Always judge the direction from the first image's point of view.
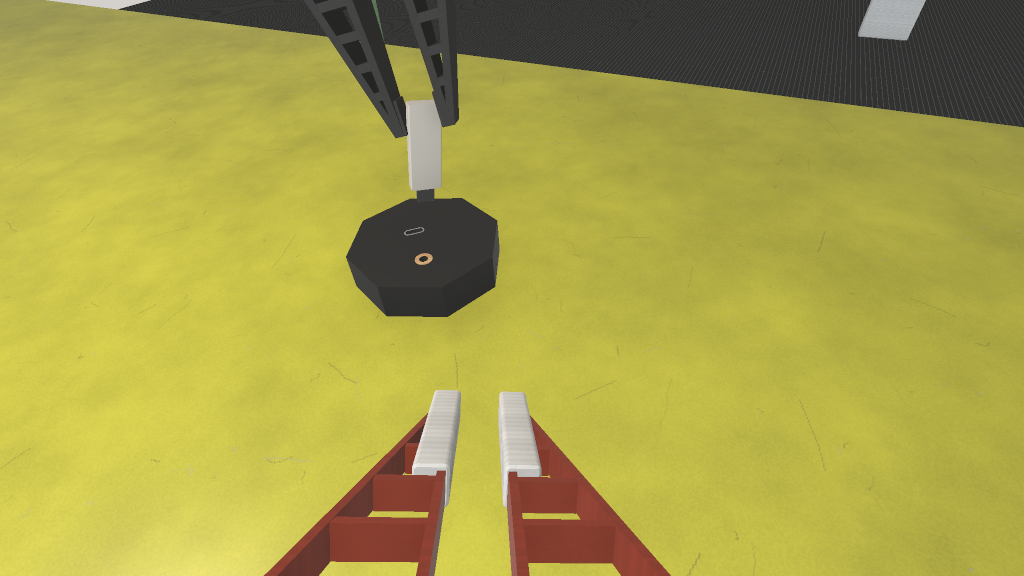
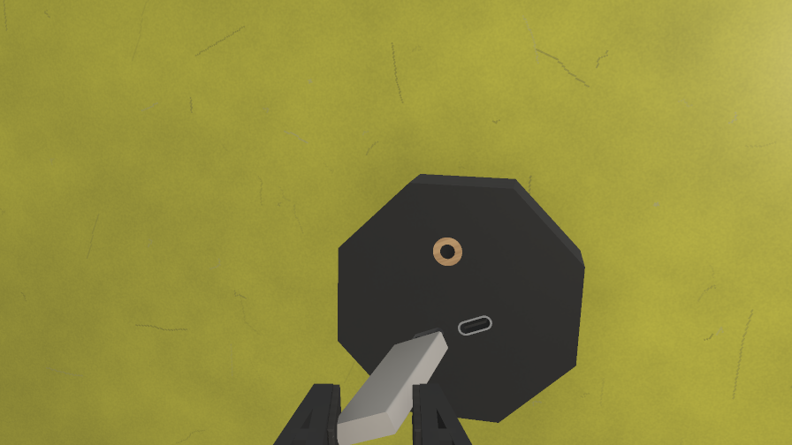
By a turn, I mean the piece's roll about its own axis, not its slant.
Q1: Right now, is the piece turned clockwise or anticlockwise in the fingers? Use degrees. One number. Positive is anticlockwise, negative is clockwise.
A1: 25.4

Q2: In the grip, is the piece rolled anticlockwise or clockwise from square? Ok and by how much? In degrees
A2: anticlockwise, 25.4°
